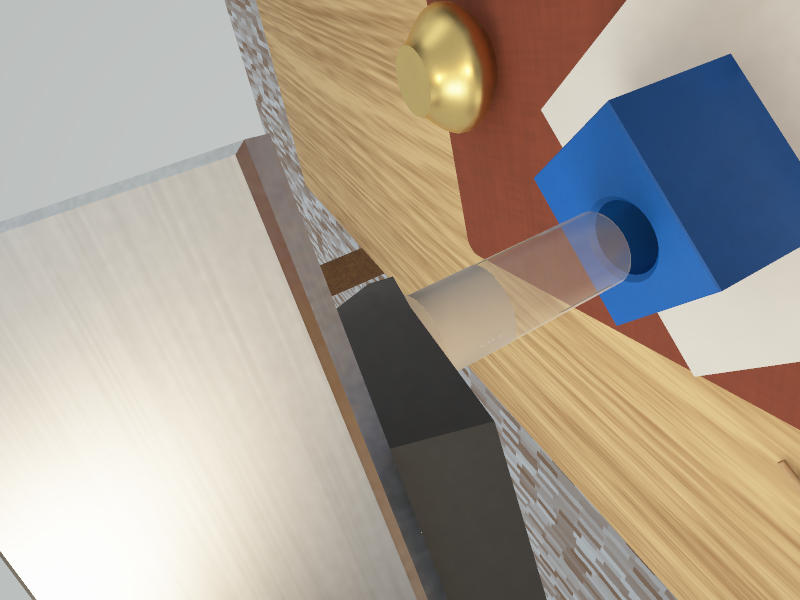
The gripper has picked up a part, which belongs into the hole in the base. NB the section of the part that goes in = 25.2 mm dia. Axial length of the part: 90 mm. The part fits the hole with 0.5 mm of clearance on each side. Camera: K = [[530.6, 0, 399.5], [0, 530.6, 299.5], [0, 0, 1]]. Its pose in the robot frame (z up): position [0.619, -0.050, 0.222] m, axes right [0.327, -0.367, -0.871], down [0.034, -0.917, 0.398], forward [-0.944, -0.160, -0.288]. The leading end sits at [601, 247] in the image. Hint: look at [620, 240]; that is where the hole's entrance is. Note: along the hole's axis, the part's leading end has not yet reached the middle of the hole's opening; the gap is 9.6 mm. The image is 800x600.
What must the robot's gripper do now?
Move the part 1 mm toward the bottom of the picture and 2 mm away from the viewer. Then guide it straight in.

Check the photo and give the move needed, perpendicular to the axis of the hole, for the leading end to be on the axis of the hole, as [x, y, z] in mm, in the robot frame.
[-1.9, -1.0, 0.0]

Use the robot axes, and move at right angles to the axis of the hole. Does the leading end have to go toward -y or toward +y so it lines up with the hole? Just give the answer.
-y

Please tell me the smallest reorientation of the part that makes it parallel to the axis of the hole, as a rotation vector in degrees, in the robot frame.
[0, -2, 0]

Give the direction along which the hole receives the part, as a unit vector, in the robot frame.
[0.00, 0.00, -1.00]

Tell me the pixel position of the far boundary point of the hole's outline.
[597, 251]

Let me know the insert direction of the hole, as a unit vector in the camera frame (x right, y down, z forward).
[0.87, -0.40, 0.29]

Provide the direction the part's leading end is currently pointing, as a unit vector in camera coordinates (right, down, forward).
[0.86, -0.40, 0.31]

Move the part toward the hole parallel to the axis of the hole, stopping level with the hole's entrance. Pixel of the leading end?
[623, 236]

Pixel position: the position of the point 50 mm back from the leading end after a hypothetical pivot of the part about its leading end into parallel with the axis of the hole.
[470, 311]
